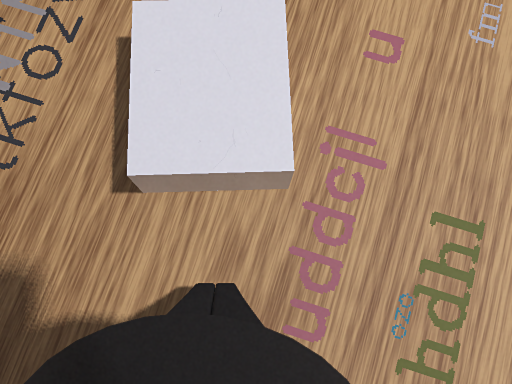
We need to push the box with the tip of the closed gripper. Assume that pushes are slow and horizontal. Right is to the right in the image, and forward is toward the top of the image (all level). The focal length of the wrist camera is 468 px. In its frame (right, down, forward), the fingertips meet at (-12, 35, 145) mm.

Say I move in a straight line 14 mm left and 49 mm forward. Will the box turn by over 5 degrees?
Yes

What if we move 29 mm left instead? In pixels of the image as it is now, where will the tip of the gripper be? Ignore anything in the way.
(122, 305)

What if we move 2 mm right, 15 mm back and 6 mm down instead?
(222, 354)
